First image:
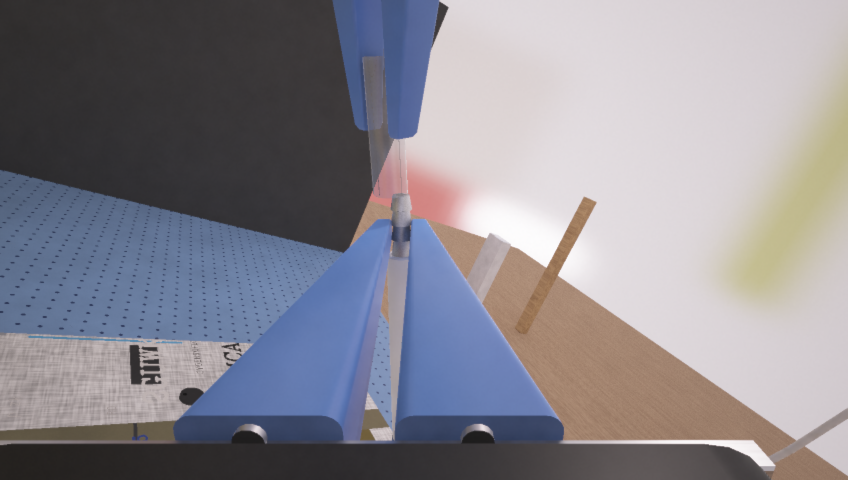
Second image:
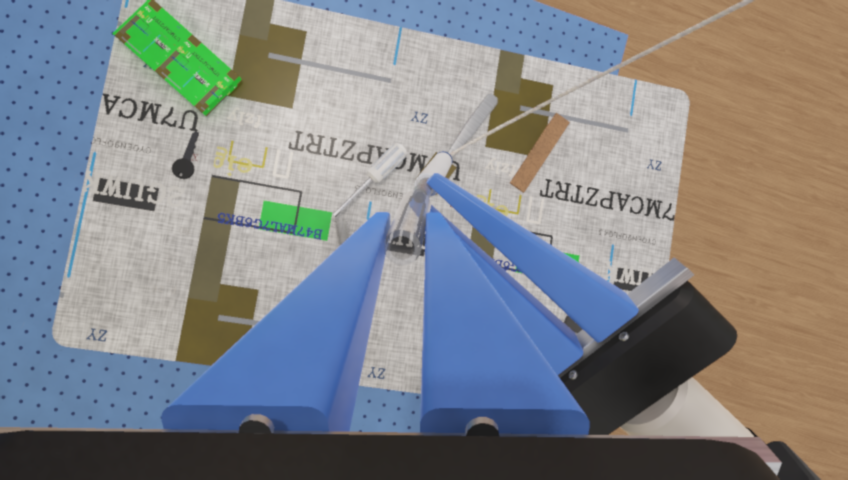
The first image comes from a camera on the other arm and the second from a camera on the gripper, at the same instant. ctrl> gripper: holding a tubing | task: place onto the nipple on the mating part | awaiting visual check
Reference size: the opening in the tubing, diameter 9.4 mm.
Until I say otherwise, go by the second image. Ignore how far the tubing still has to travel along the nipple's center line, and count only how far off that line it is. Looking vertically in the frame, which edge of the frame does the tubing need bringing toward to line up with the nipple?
The top edge
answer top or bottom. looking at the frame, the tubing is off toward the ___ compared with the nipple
bottom
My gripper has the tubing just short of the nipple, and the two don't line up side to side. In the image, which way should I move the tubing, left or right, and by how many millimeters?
Right, 2 mm
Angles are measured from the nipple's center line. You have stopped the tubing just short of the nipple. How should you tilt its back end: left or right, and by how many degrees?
Left, 3°
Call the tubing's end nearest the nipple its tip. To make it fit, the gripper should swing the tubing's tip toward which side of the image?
Right
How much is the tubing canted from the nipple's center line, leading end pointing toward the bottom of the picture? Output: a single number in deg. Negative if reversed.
-5
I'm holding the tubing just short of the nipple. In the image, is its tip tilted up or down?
Up
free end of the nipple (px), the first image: (400, 194)
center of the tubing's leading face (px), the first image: (390, 193)
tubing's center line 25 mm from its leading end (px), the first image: (386, 131)
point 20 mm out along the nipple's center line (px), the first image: (399, 145)
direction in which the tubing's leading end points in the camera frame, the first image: [0.04, 0.93, 0.37]
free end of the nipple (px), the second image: (419, 195)
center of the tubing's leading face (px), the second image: (416, 204)
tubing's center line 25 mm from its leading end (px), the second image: (410, 222)
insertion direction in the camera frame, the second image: [0.13, -0.29, 0.95]
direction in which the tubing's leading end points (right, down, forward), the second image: [0.09, -0.37, 0.92]
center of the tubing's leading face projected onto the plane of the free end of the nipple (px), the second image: (416, 203)
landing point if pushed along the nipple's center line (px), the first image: (390, 195)
